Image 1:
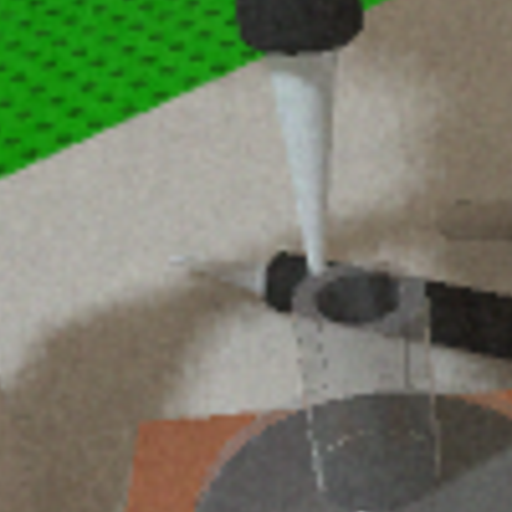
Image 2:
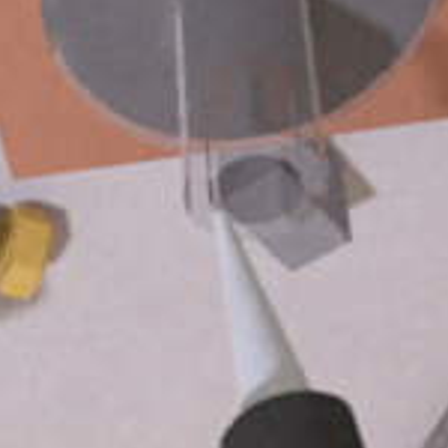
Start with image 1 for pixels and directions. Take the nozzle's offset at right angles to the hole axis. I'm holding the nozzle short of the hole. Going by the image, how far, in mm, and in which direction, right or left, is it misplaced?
5 mm, left
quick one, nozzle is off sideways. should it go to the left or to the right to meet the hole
to the right
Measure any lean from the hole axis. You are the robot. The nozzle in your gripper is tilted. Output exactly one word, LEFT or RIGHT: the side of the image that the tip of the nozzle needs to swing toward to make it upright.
RIGHT
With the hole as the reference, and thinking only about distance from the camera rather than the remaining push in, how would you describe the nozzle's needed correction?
Further from the camera
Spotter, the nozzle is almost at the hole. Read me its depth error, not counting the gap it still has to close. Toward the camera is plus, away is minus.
+4 mm
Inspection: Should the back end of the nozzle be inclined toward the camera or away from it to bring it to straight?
The back end should be inclined 9.9° toward the camera.
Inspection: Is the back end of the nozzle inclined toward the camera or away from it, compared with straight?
The back end is inclined 9.9° away from the camera.
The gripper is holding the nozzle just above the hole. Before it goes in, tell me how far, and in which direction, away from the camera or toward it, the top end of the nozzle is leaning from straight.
9.9 degrees, away from the camera
